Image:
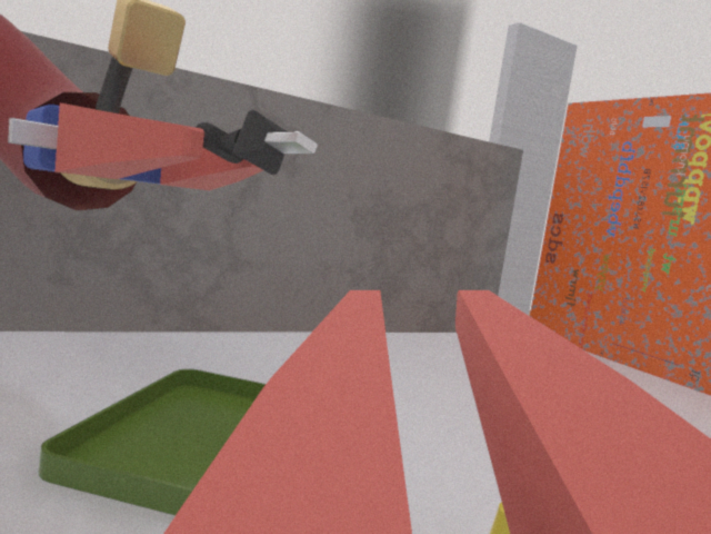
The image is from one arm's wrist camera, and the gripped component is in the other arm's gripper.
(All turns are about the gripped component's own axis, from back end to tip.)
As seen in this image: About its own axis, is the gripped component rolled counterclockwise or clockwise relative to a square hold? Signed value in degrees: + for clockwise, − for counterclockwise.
17

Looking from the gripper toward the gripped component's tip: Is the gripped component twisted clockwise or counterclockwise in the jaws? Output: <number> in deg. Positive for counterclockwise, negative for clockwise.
17

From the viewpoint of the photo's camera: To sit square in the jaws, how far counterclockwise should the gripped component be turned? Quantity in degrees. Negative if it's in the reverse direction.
17

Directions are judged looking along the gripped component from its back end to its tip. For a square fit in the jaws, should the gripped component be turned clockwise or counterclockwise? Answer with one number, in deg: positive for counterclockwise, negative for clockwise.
-17
